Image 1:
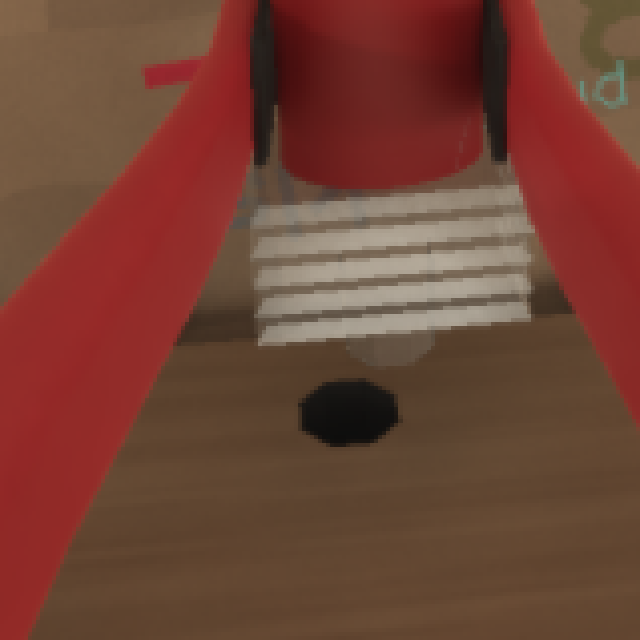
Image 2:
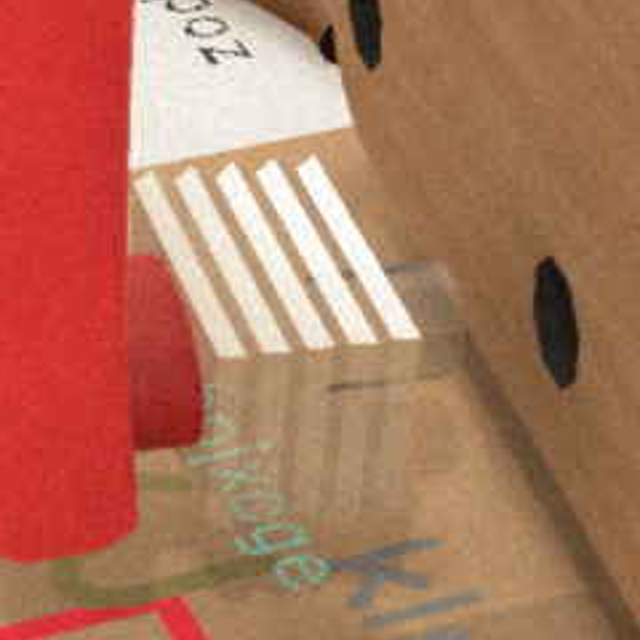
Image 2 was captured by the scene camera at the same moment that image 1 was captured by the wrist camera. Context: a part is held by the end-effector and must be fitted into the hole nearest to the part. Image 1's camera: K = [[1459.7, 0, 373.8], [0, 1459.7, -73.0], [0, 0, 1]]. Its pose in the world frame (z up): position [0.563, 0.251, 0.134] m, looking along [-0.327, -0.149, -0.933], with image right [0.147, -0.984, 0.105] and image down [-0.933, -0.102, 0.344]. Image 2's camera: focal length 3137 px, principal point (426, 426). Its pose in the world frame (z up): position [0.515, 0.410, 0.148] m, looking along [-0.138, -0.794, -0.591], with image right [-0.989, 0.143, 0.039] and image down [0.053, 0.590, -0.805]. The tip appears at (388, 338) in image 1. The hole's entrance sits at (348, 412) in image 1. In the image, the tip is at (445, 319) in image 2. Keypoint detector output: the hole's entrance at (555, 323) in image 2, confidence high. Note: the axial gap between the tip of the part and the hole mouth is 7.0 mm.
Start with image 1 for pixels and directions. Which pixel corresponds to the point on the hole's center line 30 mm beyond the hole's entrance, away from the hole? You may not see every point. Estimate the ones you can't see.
(339, 129)
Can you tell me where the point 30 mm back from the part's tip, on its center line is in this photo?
(378, 59)
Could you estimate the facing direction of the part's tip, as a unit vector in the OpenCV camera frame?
[0.03, 0.91, 0.41]
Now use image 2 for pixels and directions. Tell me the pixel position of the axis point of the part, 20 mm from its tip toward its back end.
(178, 347)
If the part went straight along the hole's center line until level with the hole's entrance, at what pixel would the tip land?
(535, 306)
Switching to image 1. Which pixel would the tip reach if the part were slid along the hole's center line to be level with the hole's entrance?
(390, 399)
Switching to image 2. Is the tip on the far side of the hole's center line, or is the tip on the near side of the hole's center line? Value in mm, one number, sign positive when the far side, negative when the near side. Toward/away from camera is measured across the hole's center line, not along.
4
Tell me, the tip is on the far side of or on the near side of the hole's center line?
far side
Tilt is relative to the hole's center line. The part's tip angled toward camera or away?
away
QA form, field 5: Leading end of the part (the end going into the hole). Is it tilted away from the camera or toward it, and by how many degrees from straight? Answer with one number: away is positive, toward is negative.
3°
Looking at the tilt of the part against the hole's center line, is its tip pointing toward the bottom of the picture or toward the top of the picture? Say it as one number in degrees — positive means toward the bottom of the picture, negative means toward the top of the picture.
2
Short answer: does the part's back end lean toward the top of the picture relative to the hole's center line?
yes
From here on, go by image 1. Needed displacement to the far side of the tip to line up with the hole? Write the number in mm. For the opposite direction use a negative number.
-2
